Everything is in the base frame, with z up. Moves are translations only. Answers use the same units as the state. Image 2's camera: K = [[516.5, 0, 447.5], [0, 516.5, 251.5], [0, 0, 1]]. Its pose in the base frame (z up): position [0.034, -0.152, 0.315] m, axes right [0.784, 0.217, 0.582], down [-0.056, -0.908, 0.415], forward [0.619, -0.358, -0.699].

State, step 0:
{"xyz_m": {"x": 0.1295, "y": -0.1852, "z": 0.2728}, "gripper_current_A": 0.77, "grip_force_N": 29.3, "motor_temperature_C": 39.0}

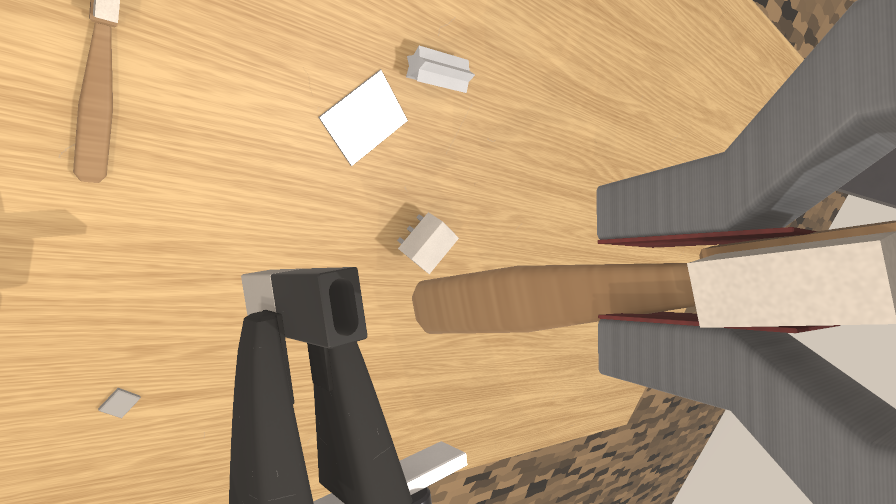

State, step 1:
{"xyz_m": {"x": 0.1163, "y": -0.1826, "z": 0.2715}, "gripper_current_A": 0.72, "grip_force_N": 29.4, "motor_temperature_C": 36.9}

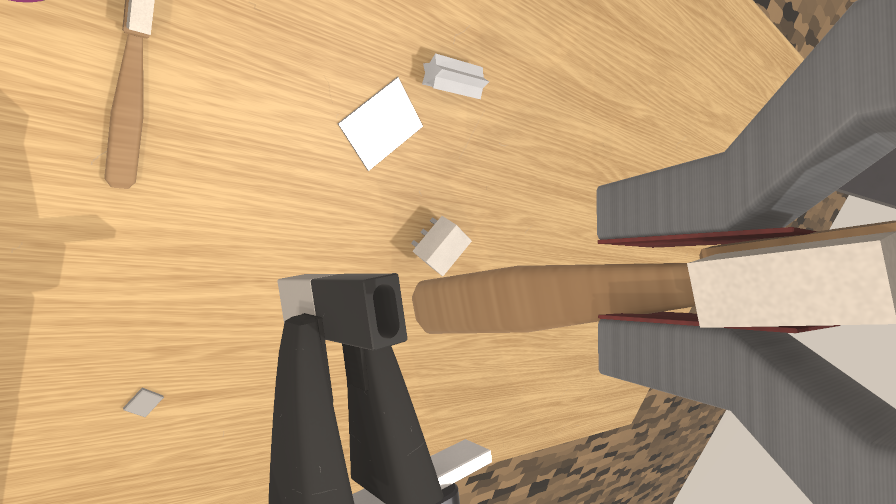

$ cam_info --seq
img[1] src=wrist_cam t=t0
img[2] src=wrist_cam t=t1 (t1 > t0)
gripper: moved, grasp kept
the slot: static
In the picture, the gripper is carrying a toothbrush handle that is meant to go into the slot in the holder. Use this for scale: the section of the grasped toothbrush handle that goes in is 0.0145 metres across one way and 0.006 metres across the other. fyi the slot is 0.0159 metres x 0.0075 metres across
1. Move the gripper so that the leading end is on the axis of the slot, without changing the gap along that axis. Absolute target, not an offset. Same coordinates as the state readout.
{"x": 0.1127, "y": -0.1836, "z": 0.2720}

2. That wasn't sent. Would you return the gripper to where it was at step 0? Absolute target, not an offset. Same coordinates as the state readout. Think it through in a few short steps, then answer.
Now at {"x": 0.1163, "y": -0.1826, "z": 0.2715}
Move by {"x": 0.0132, "y": -0.0026, "z": 0.0013}
x: 0.1163 + 0.0132 = 0.1295
y: -0.1826 - 0.0026 = -0.1852
z: 0.2715 + 0.0013 = 0.2728
Answer: {"x": 0.1295, "y": -0.1852, "z": 0.2728}
